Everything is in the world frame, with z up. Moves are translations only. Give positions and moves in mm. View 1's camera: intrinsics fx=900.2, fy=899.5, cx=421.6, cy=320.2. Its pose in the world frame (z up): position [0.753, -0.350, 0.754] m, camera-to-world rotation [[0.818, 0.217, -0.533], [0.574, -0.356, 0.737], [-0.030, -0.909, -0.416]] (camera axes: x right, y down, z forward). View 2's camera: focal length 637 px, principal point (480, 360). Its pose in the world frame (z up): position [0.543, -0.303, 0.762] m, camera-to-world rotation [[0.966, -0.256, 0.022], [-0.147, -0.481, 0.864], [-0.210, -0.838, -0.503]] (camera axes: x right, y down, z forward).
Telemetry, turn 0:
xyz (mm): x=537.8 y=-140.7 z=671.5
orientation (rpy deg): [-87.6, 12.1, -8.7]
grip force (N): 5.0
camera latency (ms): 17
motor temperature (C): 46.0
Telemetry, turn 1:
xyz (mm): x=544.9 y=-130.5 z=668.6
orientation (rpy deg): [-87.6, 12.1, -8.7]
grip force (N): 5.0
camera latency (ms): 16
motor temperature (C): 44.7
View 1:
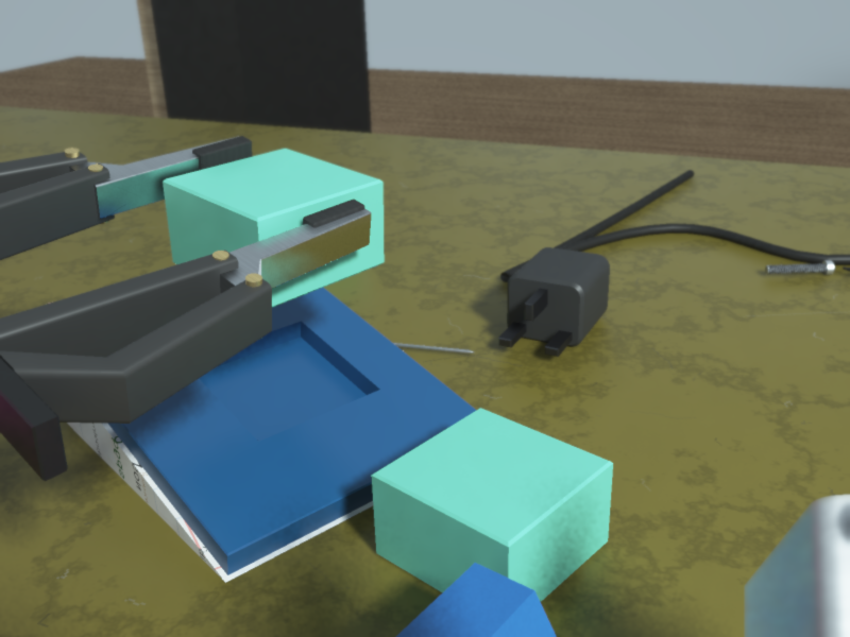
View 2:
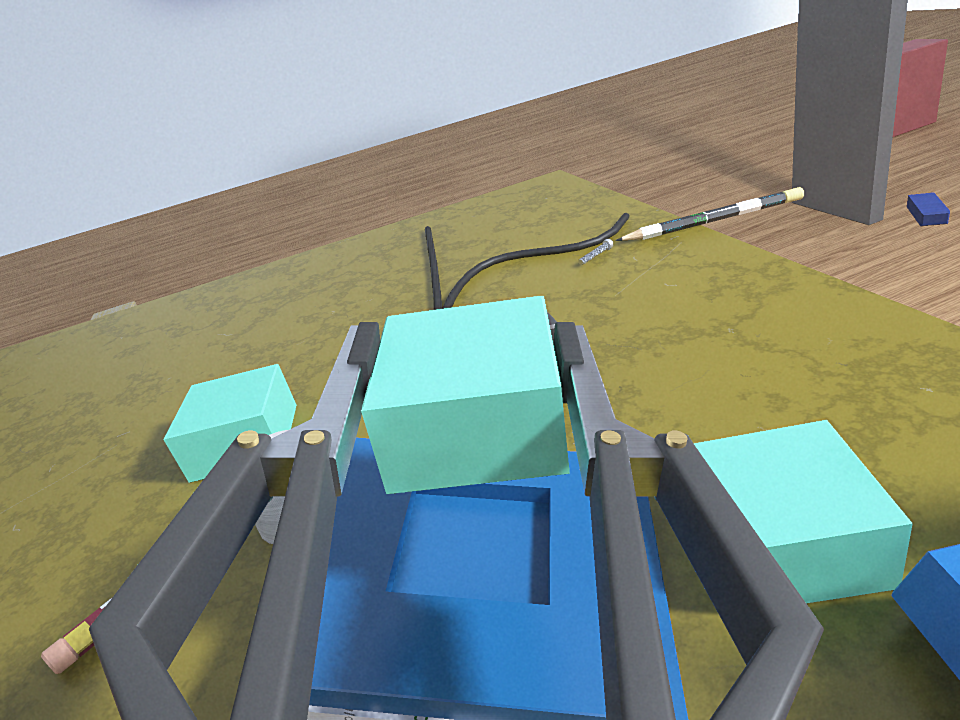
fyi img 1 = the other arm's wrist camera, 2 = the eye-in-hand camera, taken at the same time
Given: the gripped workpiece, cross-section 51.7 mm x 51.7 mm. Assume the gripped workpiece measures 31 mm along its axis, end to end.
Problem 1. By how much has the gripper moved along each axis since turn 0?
x=7.1 y=10.2 z=-2.9
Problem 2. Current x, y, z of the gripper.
x=544.9 y=-130.5 z=668.6
